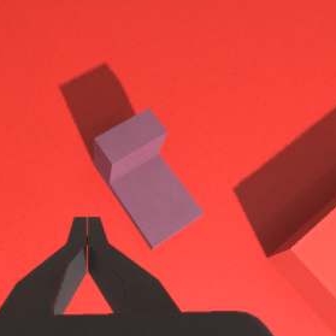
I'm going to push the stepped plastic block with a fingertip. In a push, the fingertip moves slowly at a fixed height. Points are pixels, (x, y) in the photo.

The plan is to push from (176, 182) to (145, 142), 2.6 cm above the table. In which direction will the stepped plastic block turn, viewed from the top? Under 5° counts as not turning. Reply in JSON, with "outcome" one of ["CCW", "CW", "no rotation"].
{"outcome": "CCW"}
